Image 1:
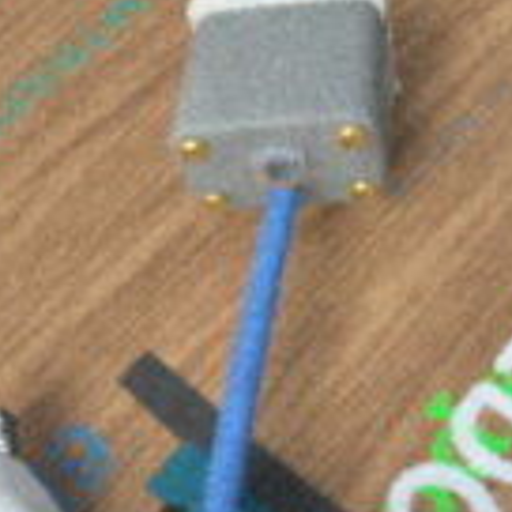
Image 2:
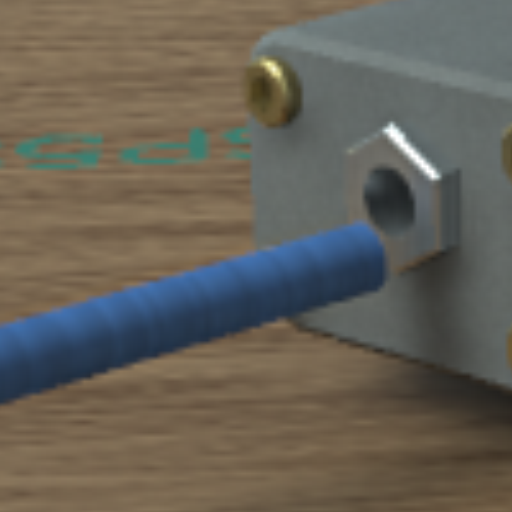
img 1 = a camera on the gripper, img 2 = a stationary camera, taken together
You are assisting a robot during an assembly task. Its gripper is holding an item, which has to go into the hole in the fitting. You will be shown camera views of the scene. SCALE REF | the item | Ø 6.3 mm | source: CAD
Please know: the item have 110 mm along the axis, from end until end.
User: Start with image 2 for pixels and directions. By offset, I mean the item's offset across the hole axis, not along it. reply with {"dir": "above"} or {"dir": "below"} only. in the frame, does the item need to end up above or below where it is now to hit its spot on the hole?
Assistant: {"dir": "above"}
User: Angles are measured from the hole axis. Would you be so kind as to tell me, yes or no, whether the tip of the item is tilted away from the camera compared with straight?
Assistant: No
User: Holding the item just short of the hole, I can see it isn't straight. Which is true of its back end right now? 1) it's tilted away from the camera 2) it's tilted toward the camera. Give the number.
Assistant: 1
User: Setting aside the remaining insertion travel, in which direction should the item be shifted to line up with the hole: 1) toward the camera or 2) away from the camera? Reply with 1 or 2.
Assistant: 1
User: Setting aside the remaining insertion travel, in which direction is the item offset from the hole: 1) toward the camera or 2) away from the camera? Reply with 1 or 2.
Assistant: 2
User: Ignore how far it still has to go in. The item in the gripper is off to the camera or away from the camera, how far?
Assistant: Away from the camera, 1.3 mm.
